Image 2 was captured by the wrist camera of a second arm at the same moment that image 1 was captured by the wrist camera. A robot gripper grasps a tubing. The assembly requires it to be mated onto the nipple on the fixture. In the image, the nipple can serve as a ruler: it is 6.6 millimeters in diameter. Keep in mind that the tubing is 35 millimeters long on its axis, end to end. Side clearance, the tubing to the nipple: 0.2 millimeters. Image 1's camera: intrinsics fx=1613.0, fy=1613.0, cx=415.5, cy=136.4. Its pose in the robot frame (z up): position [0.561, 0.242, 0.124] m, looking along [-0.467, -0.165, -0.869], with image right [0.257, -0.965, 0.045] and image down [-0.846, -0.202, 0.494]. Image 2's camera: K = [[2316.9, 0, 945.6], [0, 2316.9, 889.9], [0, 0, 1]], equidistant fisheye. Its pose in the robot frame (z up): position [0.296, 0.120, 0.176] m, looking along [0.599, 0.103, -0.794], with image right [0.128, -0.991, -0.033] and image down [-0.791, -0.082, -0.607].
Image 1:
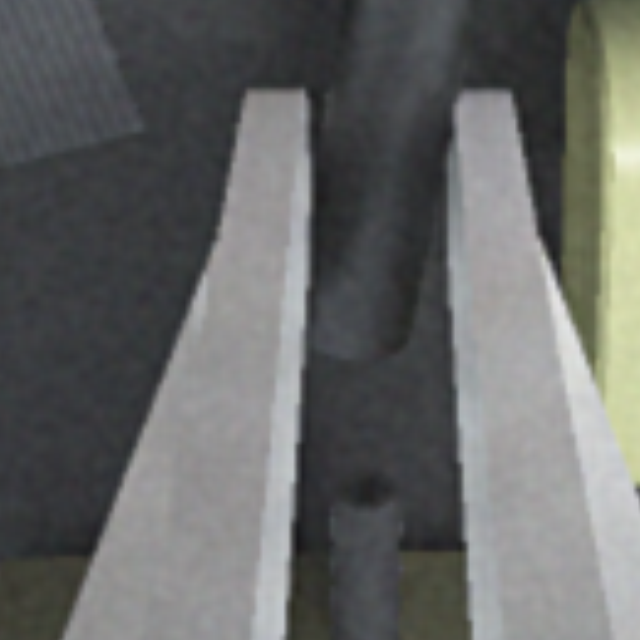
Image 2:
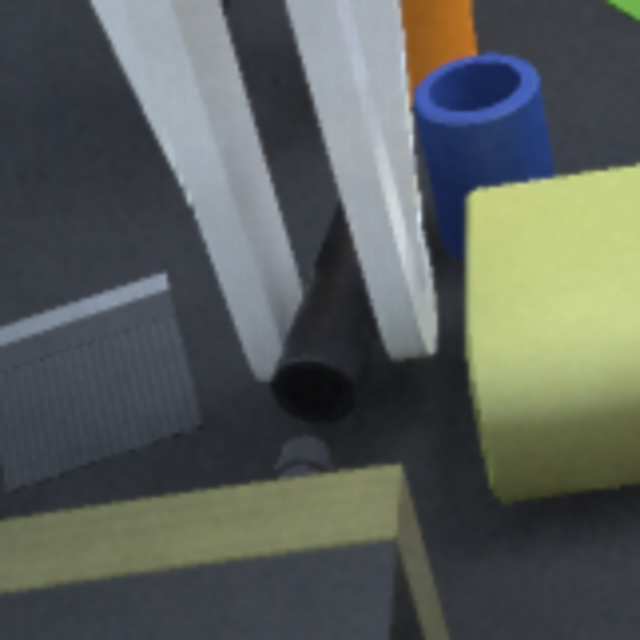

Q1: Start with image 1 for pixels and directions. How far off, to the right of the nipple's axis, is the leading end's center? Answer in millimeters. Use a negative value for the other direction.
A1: -1.4
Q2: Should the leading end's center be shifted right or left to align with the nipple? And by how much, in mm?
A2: 1.4 mm right
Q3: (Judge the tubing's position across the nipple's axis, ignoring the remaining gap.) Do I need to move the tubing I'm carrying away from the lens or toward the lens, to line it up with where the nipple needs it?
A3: I need to move it toward the lens.
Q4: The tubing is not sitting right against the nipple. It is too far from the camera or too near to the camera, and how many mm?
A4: Too far from the camera, by 3.5 mm.
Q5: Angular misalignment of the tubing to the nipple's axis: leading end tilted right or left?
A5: Left
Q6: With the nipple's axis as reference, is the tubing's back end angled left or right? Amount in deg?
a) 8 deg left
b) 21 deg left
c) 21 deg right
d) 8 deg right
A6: d
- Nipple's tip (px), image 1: (366, 489)
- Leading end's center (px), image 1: (351, 326)
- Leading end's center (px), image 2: (312, 392)
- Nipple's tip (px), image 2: (306, 454)
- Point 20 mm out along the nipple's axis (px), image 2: (321, 339)
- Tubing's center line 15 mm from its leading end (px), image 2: (342, 310)
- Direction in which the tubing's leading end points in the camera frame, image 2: [-0.04, 0.79, -0.61]
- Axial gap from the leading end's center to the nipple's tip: 14.9 mm
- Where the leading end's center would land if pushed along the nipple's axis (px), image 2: (301, 479)
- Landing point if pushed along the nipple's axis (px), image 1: (350, 462)
